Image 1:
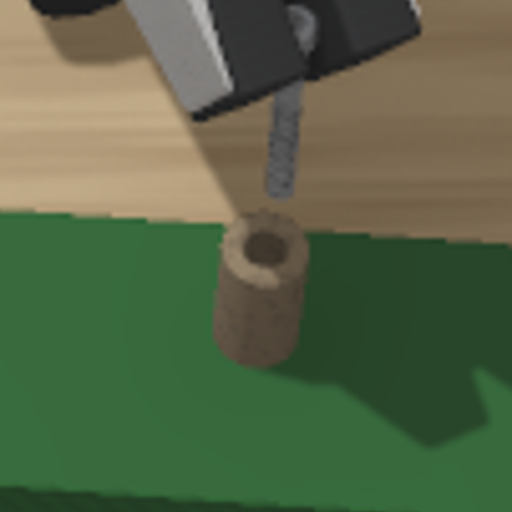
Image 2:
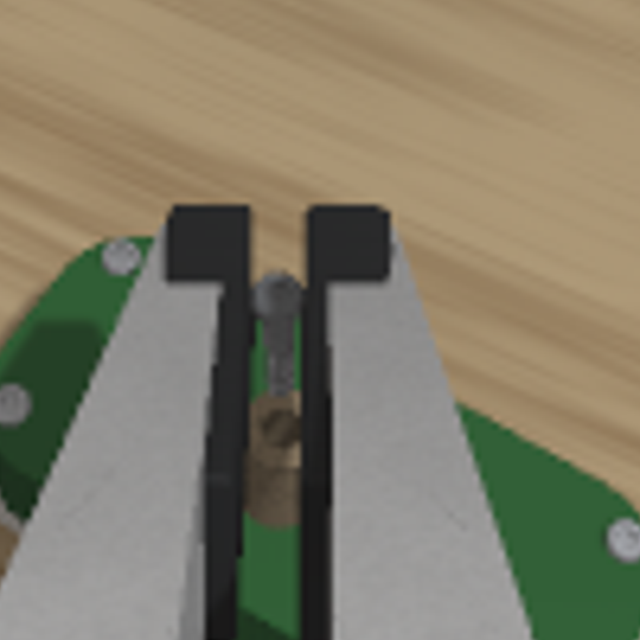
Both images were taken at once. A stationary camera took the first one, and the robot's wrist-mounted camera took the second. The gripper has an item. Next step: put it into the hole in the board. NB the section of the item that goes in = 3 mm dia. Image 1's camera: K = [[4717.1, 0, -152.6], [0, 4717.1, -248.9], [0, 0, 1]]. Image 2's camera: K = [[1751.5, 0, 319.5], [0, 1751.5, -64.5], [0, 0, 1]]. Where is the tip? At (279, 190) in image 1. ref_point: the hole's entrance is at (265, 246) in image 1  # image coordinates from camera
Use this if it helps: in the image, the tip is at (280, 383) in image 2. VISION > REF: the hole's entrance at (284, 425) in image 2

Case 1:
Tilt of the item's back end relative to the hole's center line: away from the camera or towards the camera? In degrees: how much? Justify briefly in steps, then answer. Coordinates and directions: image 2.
If it were straight, the item would be seen about 26° from end-on
It's seen about 18° from end-on
Its back end leans 26 - 18 = 8° towards the camera, so its tip points away from the camera
=> Towards, 8°
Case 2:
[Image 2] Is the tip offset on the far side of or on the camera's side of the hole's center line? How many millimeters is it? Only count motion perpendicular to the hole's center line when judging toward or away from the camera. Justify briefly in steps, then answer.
Image 2: tip at (280, 383), hole at (284, 425)
Image 1: tip at (279, 190), hole at (265, 246)
Let g be the gap along the axis, d the offset away from image 2's camera, and s the offset to the right in image 2
s ≈ -0.8 mm
In image 2 it looks 4.1 mm out along the axis: 0.42 g + 0.91 d = 4.1
In image 1 it looks 5.8 mm out along the axis: 0.53 g - 0.73 d - 0.42 s = 5.8
Solving: g = 10.1 mm, d = -0.2 mm
=> Camera's side, 0.2 mm
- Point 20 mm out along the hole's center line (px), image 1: (279, 140)
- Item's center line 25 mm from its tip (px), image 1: (293, 22)
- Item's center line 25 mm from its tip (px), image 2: (277, 295)
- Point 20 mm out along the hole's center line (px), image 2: (294, 337)
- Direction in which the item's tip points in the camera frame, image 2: [-0.01, 0.53, 0.84]
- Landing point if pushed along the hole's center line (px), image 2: (276, 426)
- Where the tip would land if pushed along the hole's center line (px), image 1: (272, 243)
